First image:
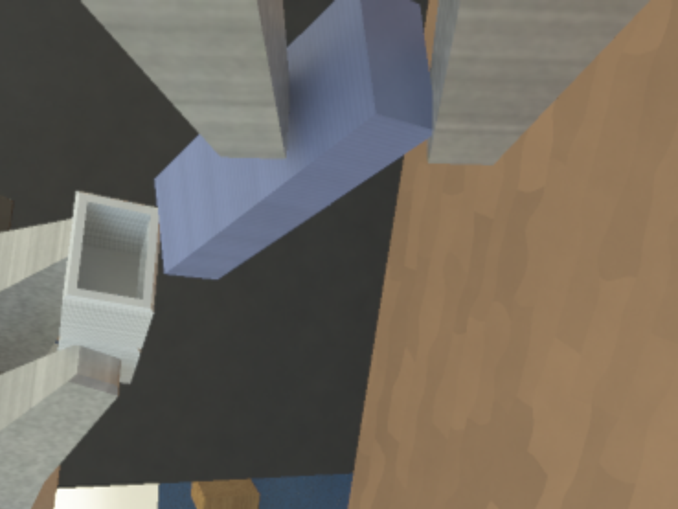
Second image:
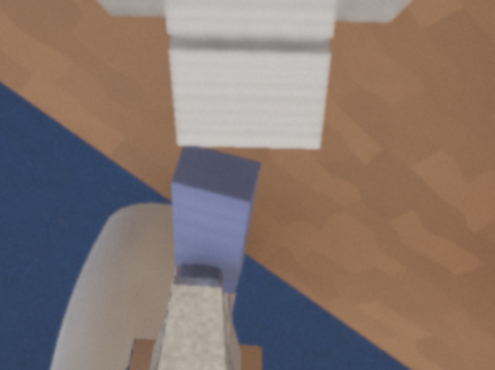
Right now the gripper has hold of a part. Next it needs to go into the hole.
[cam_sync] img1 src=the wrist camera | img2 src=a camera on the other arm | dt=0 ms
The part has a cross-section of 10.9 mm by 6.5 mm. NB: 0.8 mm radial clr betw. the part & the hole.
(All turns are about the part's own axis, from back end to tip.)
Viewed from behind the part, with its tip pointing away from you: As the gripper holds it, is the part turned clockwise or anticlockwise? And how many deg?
11 degrees anticlockwise

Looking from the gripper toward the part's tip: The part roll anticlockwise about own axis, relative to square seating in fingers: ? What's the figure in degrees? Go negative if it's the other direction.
+11

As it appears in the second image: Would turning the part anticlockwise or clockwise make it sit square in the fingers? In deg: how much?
11 degrees anticlockwise

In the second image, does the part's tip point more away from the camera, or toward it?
toward

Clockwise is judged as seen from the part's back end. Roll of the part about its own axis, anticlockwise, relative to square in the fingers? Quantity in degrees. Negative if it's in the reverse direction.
+11
